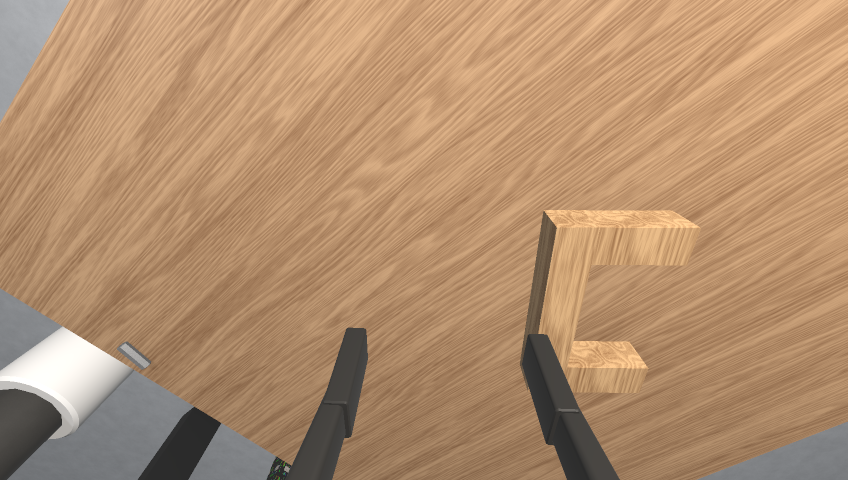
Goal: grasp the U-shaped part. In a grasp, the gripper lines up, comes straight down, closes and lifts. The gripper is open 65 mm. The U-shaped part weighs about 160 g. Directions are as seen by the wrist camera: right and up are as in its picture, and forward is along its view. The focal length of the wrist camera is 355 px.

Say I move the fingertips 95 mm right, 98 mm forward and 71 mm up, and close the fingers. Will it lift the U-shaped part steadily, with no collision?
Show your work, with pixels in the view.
Open fingertips: [527, 199] and [621, 202]
Their height above the table: 17 mm
Way in: clear.
Between the pads: nothing. They close 5 mm to the side of it.
Answer: No.
